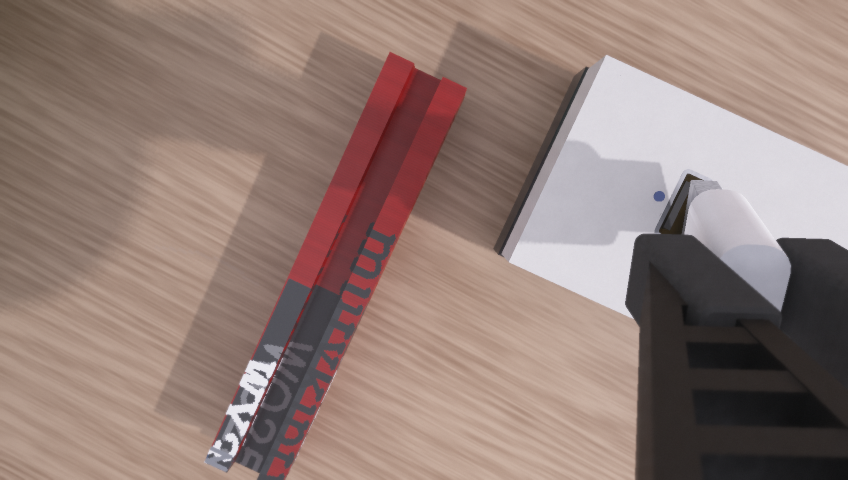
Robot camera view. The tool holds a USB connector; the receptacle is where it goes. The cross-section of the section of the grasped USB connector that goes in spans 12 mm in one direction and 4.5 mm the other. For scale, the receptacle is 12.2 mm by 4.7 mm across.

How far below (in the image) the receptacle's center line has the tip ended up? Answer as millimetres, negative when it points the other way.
0.5

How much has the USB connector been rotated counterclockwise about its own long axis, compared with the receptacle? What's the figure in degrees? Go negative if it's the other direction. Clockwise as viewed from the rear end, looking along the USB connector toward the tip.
22.8

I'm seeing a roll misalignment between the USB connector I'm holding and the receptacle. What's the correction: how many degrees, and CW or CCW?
22.8° CW

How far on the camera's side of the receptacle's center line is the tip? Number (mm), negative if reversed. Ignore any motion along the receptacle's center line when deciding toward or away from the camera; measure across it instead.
-0.6

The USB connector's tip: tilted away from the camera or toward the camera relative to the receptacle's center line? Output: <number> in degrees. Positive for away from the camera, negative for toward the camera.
8.6

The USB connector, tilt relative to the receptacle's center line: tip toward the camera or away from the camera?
away
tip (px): (698, 211)
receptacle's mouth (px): (683, 207)
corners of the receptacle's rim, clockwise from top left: (687, 172), (710, 183), (680, 242), (657, 232)
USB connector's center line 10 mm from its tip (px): (709, 234)
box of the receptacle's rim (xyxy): [657, 172, 710, 242]
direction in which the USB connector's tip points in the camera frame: [0.20, -0.41, 0.89]
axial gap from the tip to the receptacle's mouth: 5.6 mm
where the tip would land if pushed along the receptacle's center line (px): (686, 210)
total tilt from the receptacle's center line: 21.8°
